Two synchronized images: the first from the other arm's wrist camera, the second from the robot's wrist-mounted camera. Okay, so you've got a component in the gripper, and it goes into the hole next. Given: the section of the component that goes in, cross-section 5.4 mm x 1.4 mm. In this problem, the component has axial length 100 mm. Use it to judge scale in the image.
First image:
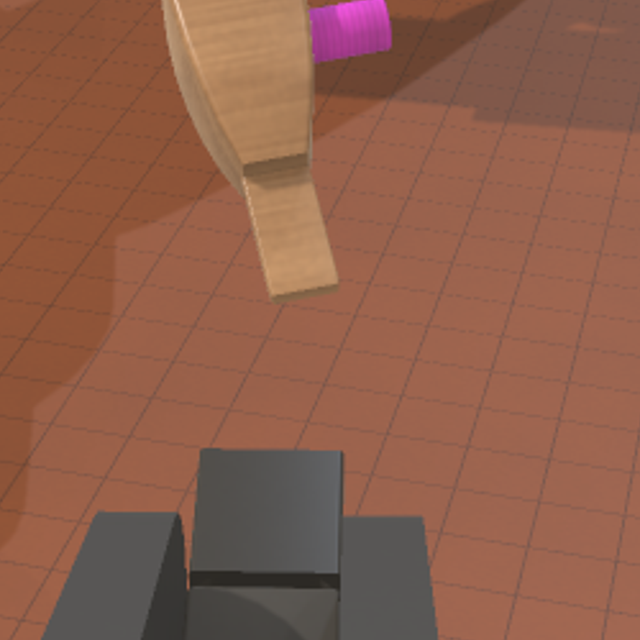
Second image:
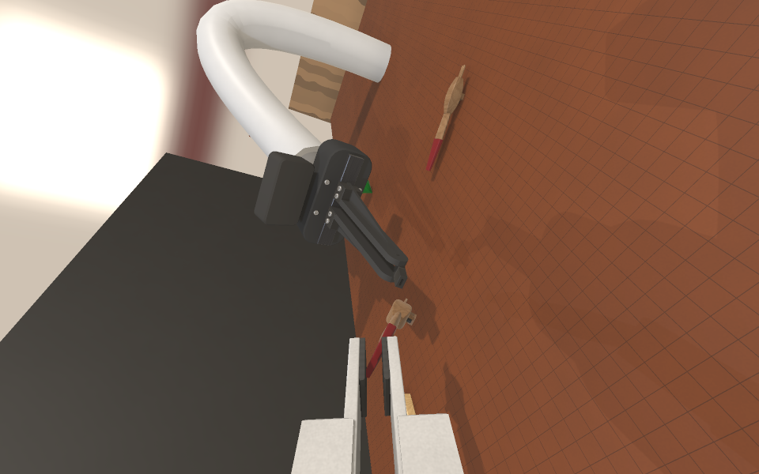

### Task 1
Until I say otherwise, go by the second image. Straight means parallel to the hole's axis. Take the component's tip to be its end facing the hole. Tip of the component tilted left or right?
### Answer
Right

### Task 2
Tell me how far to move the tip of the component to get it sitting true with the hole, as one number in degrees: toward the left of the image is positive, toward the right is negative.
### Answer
9°

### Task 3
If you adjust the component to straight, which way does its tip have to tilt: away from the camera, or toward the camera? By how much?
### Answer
Toward the camera, 23 degrees

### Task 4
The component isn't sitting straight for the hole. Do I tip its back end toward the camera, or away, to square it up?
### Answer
Away

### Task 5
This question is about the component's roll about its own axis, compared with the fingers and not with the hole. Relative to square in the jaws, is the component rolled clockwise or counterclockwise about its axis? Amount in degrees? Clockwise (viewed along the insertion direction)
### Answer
28° clockwise

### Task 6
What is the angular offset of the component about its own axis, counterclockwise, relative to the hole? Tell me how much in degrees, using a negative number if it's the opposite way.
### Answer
-1

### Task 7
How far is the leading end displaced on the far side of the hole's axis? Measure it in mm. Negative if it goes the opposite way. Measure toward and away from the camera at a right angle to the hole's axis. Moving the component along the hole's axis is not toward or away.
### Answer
2

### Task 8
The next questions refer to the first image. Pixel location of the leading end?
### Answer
[305, 294]

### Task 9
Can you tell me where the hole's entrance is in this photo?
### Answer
[272, 476]

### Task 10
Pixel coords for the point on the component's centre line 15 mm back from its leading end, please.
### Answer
[265, 134]

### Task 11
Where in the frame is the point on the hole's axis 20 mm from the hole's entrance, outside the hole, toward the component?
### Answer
[282, 294]

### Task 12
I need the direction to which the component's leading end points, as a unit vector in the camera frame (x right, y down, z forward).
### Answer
[0.20, 0.88, -0.44]

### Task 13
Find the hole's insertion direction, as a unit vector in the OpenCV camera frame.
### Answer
[-0.05, 0.68, -0.73]

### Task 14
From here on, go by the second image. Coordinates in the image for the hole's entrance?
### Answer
[401, 282]

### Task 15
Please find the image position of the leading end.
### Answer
[405, 302]

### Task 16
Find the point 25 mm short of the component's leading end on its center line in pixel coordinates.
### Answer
[399, 312]

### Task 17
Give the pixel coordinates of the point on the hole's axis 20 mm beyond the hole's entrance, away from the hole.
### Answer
[404, 298]

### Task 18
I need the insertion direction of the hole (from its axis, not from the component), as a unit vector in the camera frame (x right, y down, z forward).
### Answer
[-0.04, -0.39, 0.92]

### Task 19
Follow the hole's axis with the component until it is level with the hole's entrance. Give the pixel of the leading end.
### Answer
[401, 284]

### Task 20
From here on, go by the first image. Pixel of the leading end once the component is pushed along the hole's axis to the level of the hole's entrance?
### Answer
[297, 488]
